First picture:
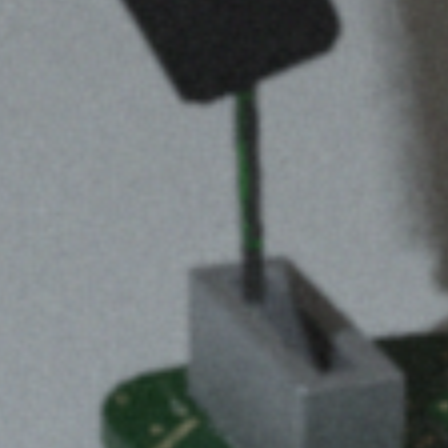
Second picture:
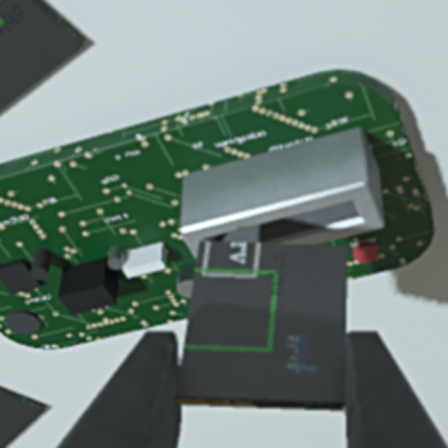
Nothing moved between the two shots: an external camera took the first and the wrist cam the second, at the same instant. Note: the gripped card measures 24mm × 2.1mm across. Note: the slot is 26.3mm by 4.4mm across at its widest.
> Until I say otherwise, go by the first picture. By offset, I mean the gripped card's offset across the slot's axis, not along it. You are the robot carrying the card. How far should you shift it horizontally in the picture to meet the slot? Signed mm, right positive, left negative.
+4.4 mm
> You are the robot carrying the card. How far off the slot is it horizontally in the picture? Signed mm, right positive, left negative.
-4.4 mm
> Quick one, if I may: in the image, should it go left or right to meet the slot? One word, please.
right
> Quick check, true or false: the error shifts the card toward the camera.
True
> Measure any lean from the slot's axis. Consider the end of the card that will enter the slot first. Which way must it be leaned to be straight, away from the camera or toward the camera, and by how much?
Toward the camera, 4°
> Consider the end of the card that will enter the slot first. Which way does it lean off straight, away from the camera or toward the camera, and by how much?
Away from the camera, 4°
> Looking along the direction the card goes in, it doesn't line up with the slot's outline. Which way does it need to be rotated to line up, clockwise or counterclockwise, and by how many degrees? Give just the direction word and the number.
counterclockwise 19
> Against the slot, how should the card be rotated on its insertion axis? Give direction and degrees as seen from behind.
Anticlockwise 19°
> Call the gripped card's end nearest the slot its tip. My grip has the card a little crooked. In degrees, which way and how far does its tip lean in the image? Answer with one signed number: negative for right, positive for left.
-2°
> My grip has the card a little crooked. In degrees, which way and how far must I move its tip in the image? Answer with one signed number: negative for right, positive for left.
2°
